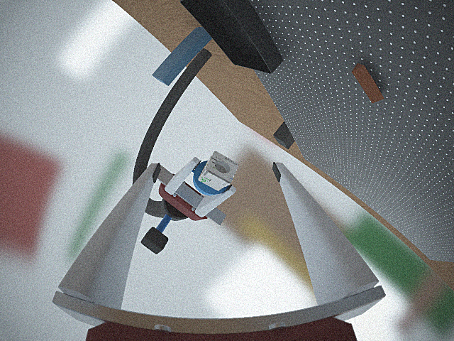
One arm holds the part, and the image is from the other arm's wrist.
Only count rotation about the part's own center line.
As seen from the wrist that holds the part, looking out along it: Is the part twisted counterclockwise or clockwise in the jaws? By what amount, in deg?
9 degrees clockwise

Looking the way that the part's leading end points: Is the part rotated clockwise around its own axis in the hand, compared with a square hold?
yes

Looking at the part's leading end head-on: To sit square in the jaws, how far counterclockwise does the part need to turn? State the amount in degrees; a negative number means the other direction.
-9

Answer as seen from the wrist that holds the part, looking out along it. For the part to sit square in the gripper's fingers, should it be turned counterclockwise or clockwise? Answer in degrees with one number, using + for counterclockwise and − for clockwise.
9
